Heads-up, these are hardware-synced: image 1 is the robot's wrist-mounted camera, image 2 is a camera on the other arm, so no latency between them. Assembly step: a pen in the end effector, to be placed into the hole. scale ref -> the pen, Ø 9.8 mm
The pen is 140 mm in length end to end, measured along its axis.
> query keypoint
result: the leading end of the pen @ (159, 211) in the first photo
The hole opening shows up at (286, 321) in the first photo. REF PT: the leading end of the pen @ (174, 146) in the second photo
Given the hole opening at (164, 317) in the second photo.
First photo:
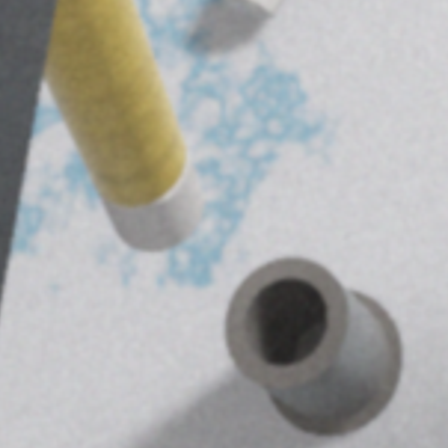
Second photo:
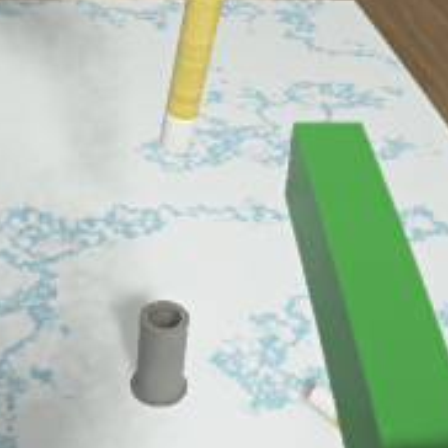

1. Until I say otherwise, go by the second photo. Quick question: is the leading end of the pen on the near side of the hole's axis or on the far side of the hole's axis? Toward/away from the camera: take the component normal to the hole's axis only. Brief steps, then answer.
The second photo: leading end at (174, 146), hole at (164, 317)
The first photo: leading end at (159, 211), hole at (286, 321)
Let g be the gap along the axis, d the offset away from the second photo's camera, and s the offset to the right in the second photo
s ≈ -1.0 mm
In the second photo it looks 51.4 mm out along the axis: 0.73 g + 0.68 d = 51.4
In the first photo it looks -0.3 mm across the axis (down is positive): 0.85 d - 0.53 s = -0.3
Solving: g = 71.3 mm, d = -1.0 mm
Answer: Near side
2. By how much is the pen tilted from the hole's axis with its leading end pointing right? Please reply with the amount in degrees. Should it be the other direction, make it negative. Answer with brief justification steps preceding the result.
Leading end at (174, 146)
30 mm back along its center line: (191, 65)
If it were straight, that would be at (180, 57)
The difference has a component of 11.0 px right
At about 3.53 px/mm, that's 11.0 / 3.53 = 3.1 mm
Its back end leans asin(3.1 / 30) = 6° that way, so its leading end points left
Answer: -6
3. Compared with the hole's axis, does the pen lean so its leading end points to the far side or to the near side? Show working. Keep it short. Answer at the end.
If it were straight, the pen would be seen about 58° from end-on
It's seen about 50° from end-on
Its back end leans 58 - 50 = 8° to the near side, so its leading end points to the far side
Answer: Far side
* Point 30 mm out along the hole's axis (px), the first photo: (236, 279)
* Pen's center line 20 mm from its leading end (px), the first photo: (128, 137)
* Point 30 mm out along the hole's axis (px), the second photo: (170, 250)
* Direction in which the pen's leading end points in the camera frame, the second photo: [-0.12, 0.73, 0.68]
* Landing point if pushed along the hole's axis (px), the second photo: (161, 318)
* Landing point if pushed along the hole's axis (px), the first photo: (295, 325)
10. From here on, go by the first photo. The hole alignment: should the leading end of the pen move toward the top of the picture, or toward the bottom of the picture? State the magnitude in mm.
Up, 0.6 mm
